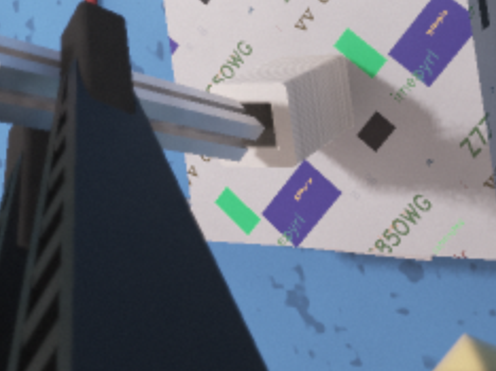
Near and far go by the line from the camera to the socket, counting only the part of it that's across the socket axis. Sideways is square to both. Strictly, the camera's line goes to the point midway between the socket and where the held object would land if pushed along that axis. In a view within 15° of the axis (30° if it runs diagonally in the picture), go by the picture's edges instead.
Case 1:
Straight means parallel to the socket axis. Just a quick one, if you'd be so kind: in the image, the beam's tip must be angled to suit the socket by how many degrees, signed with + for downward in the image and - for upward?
-16°

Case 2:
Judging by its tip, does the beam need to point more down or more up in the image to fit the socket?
up

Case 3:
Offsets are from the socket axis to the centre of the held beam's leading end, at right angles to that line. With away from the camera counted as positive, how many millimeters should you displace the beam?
-1.3 mm

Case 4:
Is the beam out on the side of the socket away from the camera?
Yes
